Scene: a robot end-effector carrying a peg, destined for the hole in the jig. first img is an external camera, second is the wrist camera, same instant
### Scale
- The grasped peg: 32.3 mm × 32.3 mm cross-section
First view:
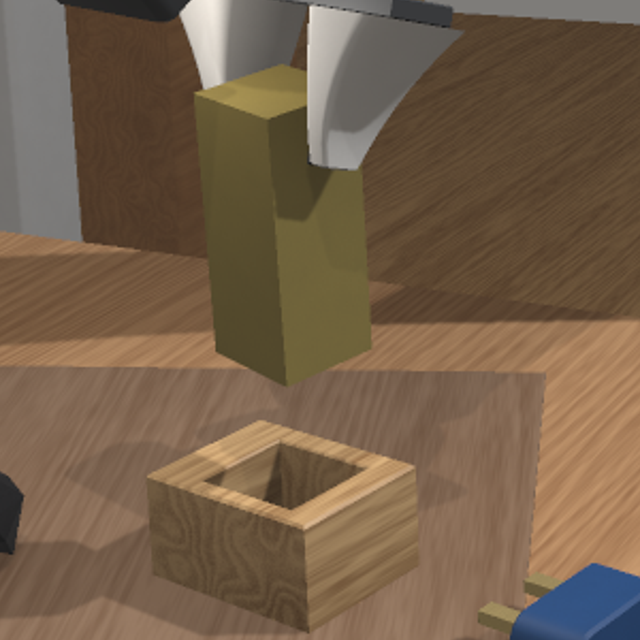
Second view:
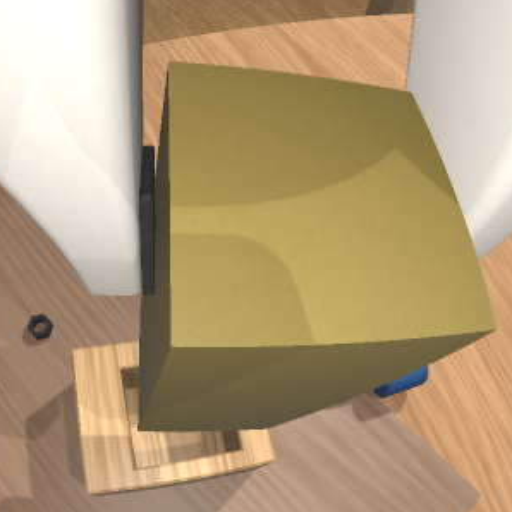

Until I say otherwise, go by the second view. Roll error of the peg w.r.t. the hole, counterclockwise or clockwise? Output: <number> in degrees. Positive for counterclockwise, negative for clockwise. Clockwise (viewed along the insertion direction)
-9

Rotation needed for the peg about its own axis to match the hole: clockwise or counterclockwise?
counterclockwise

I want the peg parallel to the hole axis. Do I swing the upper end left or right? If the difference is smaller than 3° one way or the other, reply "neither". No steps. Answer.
left

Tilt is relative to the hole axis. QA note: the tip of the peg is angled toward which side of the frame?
Left

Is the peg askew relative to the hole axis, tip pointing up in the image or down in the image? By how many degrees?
4° up

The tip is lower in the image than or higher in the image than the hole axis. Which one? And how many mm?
2.4 mm higher

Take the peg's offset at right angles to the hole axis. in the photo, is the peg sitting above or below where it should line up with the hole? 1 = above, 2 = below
1
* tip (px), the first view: [293, 350]
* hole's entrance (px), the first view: [285, 473]
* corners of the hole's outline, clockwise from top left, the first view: [201, 479], [279, 440], [368, 467], [291, 509]
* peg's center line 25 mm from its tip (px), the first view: [288, 272]
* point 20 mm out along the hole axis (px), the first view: [281, 410]
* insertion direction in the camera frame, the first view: [0.05, 0.97, 0.24]
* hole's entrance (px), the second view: [179, 409]
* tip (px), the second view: [202, 369]
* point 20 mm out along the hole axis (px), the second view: [183, 395]
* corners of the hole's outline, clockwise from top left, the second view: [119, 368], [219, 353], [241, 449], [134, 468]
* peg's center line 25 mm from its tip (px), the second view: [222, 342]
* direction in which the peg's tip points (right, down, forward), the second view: [-0.08, 0.53, 0.84]
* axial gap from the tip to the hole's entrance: 39.0 mm
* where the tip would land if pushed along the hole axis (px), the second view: [190, 402]
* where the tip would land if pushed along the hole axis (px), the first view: [299, 474]
